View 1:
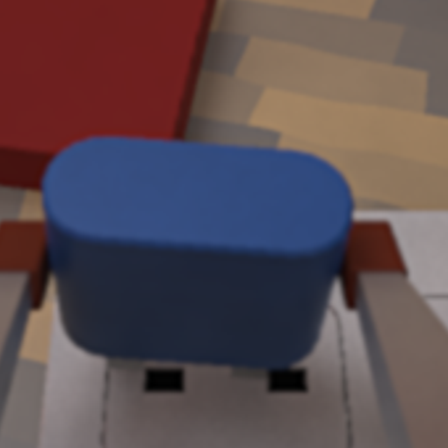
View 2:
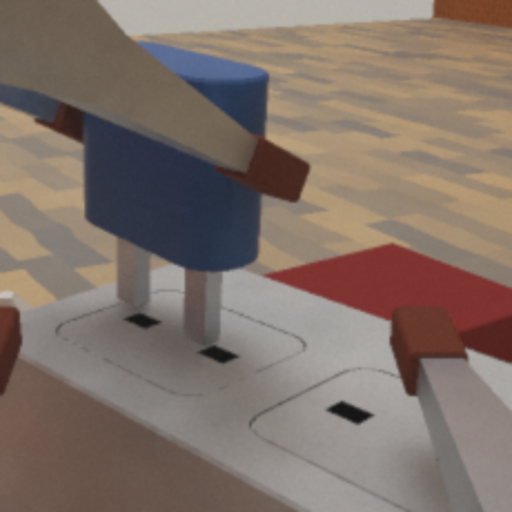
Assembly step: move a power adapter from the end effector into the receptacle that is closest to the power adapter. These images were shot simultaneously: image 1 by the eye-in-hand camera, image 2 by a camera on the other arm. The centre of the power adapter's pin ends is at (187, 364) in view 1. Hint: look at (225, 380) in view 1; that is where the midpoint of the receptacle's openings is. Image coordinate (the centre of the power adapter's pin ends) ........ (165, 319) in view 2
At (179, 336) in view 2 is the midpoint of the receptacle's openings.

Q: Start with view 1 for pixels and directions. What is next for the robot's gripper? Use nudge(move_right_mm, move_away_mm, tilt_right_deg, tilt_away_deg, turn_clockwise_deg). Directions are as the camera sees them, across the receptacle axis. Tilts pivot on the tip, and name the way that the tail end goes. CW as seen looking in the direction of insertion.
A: nudge(6.8, -2.6, -2, 0, -3)

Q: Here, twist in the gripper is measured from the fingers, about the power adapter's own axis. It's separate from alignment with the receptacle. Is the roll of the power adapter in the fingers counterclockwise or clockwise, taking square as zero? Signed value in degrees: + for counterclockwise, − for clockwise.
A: -3
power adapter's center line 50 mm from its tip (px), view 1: (197, 204)
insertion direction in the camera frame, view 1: [0.00, 0.61, 0.79]
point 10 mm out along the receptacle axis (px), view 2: (179, 289)
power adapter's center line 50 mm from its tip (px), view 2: (171, 75)
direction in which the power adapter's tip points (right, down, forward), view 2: [-0.04, 0.94, 0.35]
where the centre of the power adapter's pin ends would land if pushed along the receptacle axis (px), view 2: (165, 323)
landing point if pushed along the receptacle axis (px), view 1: (187, 366)
